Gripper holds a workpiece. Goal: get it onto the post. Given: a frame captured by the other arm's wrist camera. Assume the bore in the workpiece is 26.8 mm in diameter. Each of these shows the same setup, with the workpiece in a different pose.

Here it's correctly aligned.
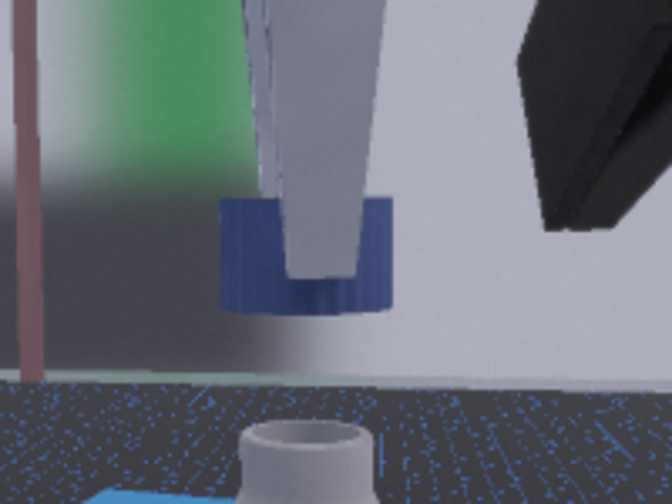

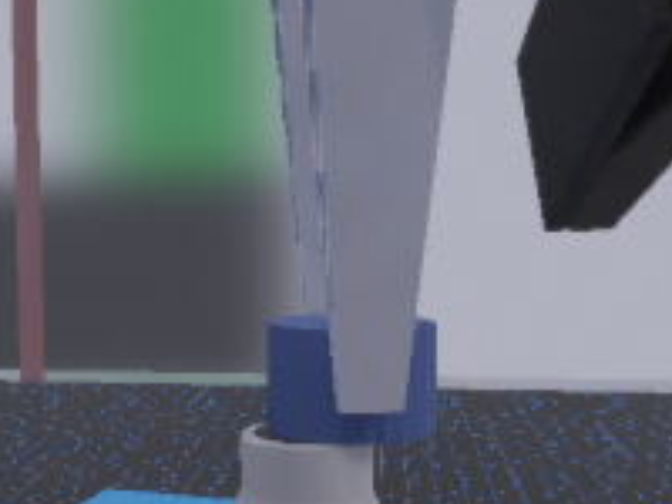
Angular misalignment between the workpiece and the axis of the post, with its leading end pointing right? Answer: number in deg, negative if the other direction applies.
0
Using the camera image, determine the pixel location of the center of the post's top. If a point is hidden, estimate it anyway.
(306,432)
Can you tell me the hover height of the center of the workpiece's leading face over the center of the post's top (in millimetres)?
0 mm

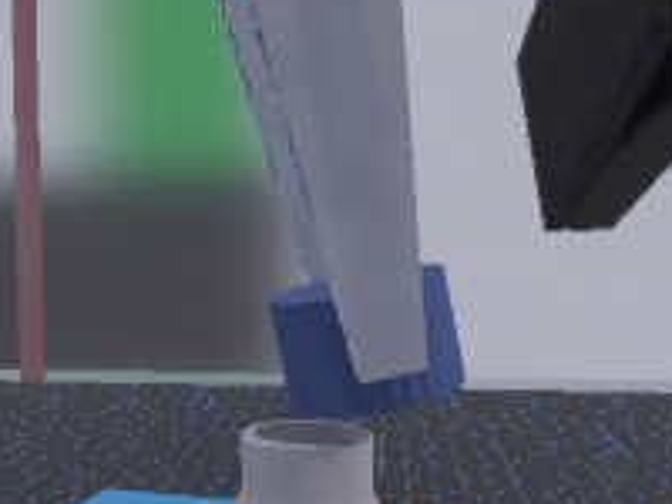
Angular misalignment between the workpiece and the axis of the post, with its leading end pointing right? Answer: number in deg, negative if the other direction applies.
11
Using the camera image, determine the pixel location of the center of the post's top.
(306,432)
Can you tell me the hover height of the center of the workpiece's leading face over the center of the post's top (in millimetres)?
9 mm

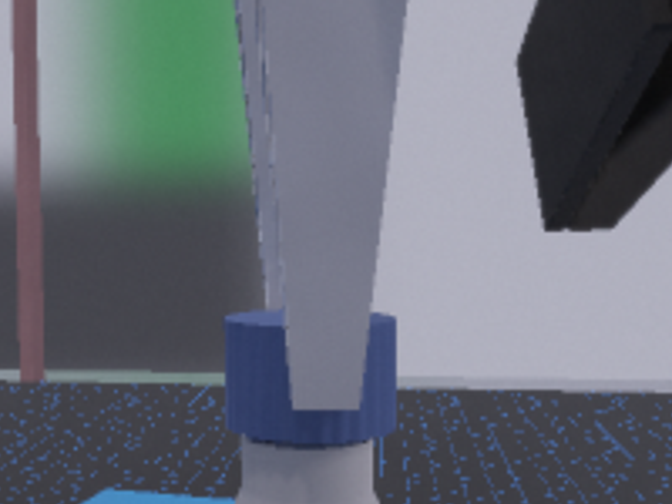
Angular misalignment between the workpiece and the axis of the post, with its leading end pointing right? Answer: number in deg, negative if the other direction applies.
0
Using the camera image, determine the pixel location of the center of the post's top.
(306,432)
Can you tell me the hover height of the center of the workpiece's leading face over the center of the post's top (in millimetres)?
1 mm

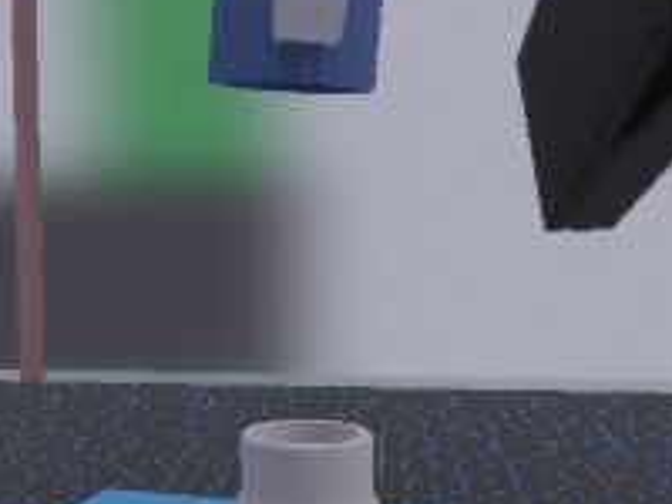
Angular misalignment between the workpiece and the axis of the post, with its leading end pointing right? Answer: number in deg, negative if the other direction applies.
-5
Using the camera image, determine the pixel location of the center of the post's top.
(306,432)
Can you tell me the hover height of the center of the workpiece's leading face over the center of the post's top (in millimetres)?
66 mm

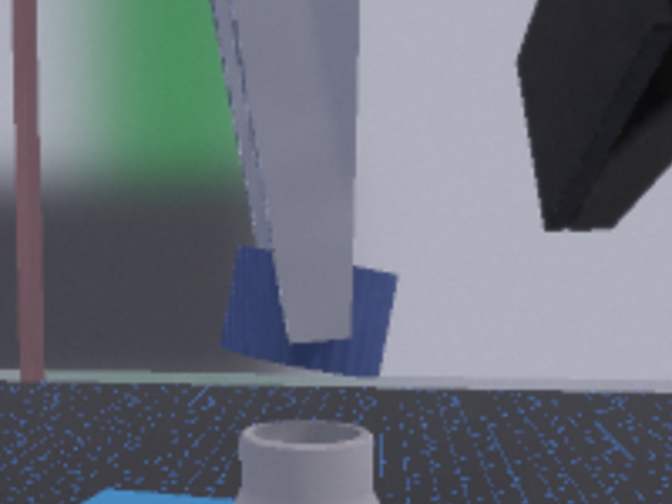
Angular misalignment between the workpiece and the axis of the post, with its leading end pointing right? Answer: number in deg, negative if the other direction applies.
-11
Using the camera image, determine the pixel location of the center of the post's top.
(306,432)
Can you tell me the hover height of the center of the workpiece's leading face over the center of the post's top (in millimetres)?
12 mm

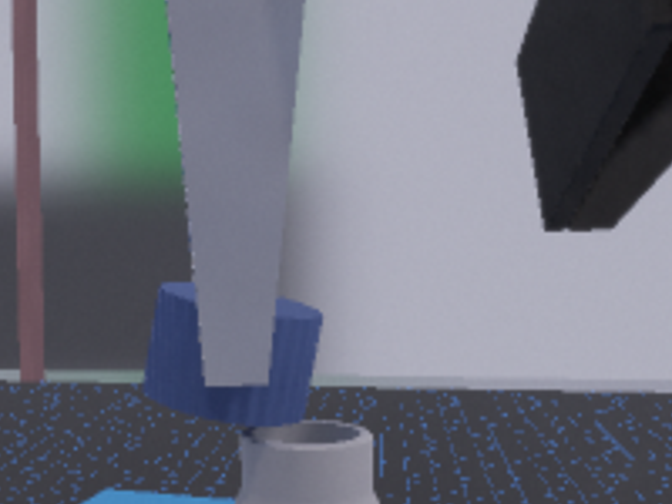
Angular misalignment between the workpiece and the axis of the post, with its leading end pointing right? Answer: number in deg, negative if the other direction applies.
-11
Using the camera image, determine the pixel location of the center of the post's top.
(306,432)
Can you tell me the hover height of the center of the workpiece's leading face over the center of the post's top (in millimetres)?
5 mm

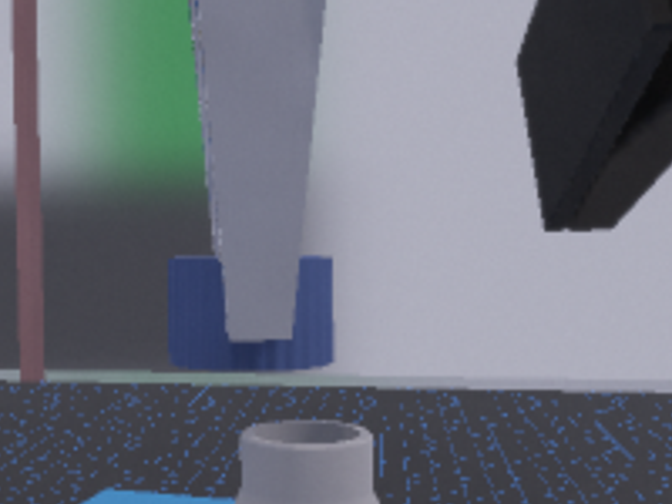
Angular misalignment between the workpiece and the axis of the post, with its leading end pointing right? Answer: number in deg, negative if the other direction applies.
0
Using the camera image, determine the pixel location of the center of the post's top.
(306,432)
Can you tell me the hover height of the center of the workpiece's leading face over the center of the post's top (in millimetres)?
13 mm
